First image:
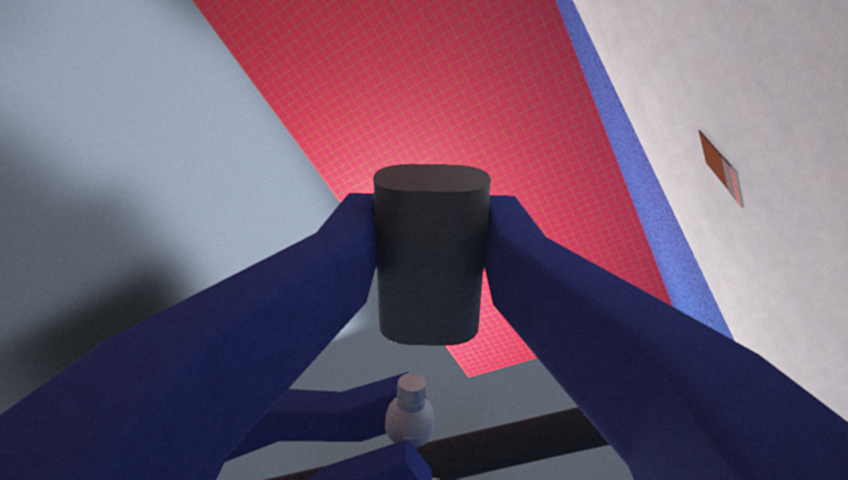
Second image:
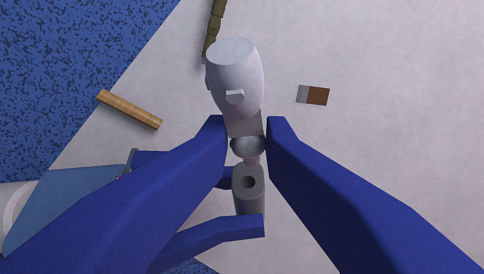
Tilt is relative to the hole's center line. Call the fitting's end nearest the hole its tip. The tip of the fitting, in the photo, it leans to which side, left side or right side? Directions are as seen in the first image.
right
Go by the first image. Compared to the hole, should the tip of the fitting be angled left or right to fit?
Left.
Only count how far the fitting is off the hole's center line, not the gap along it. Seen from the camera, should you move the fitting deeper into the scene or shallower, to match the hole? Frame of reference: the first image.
Shallower
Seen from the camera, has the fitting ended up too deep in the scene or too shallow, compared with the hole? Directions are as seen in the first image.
Too deep
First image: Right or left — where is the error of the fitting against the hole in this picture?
Left
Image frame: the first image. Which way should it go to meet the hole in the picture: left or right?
Right
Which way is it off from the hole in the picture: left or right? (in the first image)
Left
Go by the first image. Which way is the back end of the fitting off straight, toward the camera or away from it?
Toward the camera, by 4°.
